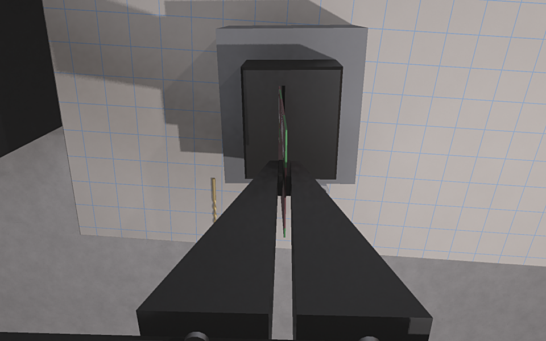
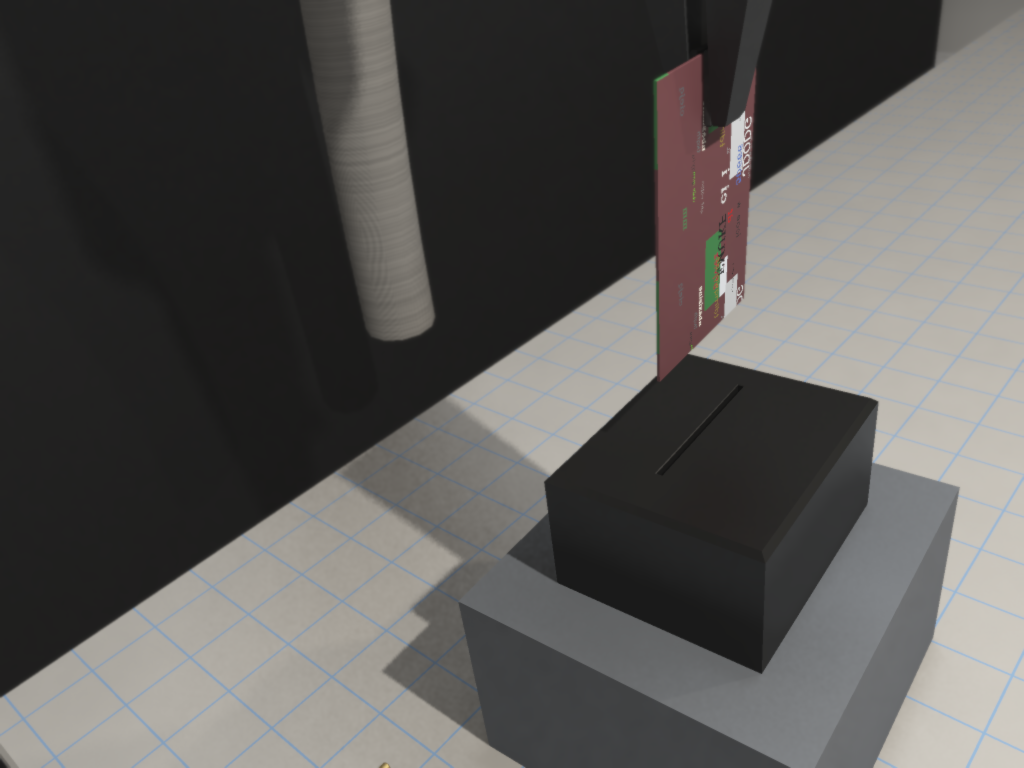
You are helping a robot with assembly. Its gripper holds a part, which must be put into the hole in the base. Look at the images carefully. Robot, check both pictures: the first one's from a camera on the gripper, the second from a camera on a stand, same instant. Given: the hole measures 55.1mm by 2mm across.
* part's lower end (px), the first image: [279, 127]
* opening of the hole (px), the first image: [283, 123]
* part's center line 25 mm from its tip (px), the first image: [280, 140]
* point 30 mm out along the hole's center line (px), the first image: [282, 136]
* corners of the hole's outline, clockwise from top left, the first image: [281, 86], [284, 86], [284, 158], [281, 158]
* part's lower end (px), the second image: [703, 337]
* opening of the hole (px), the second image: [702, 426]
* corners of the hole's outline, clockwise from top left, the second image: [737, 385], [743, 386], [662, 474], [656, 472]
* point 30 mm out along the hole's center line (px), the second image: [701, 344]
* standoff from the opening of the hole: 29 mm
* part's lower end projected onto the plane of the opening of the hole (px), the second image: [704, 415]
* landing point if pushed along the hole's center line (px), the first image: [279, 116]

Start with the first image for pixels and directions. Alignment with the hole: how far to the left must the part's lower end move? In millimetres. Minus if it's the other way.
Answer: -3

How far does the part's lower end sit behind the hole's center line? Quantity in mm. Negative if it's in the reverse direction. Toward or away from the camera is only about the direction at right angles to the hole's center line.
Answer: -6

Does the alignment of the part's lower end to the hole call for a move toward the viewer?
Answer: no

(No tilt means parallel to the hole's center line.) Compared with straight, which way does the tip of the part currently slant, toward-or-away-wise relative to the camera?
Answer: Toward the camera

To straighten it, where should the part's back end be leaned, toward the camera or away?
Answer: It should be leaned toward the camera.

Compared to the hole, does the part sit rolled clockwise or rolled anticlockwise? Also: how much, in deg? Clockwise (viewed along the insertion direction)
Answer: 0.4 deg clockwise

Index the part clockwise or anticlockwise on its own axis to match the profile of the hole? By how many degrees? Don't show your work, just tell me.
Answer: 0.4 deg anticlockwise

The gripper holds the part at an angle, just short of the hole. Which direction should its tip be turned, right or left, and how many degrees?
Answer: Right, 3.0 degrees

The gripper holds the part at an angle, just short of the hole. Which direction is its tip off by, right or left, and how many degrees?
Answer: Left, 3.0 degrees

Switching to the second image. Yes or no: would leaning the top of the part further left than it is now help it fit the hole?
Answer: yes

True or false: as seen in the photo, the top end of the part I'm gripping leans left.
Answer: False
